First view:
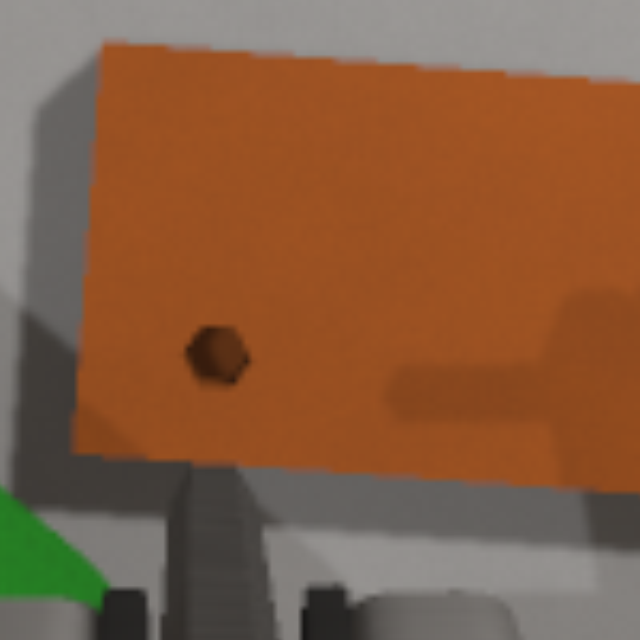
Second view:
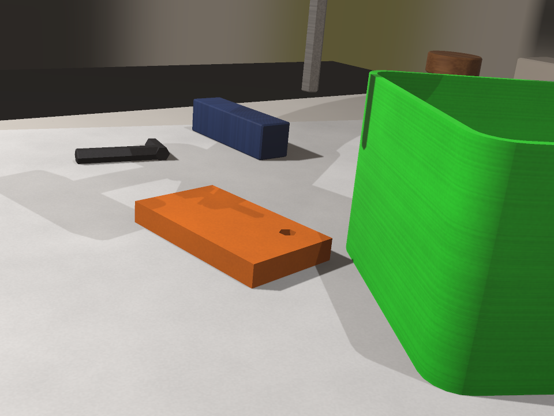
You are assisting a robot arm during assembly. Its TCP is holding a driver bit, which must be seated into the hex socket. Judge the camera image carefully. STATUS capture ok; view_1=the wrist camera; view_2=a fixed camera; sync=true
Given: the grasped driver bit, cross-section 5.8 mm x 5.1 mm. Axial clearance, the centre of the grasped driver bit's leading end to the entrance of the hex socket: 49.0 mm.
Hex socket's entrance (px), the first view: x=216, y=357
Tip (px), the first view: x=213, y=502
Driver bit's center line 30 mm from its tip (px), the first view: x=218, y=616
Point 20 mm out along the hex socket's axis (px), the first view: x=217, y=387
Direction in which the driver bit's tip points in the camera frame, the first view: [-0.03, -0.07, 1.00]
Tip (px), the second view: x=309, y=90
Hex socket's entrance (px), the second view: x=287, y=232
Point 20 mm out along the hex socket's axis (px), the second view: x=293, y=177
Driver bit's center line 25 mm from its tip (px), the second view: x=317, y=10
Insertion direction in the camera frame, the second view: [-0.09, 0.93, 0.35]
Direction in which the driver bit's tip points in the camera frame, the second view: [-0.08, 0.94, 0.34]
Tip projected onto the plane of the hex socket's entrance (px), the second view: x=295, y=230
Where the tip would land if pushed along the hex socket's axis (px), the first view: x=212, y=397

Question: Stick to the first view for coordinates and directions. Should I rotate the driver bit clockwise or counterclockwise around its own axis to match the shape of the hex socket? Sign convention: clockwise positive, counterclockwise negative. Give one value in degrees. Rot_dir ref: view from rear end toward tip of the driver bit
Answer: 5.1

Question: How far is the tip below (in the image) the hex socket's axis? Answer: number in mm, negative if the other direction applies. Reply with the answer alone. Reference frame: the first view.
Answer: 3.7

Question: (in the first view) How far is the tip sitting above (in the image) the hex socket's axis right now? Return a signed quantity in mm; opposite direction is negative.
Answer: -3.7
